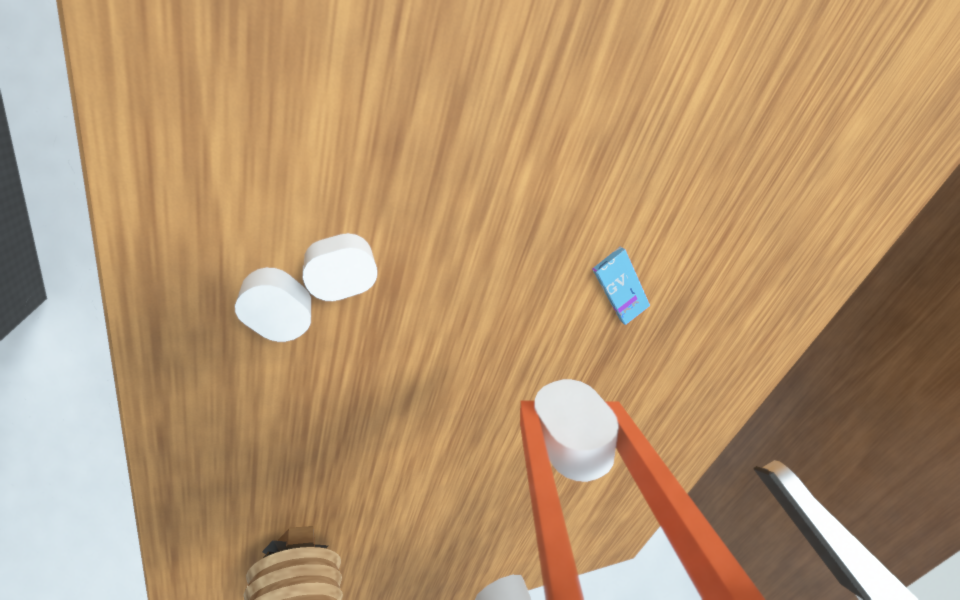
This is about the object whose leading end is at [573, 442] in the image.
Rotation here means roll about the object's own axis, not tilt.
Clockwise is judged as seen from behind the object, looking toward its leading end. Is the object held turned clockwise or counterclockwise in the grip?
counterclockwise

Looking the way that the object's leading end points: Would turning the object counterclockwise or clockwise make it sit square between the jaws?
clockwise

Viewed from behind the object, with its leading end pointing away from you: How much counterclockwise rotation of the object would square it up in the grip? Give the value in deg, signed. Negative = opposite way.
-21.5
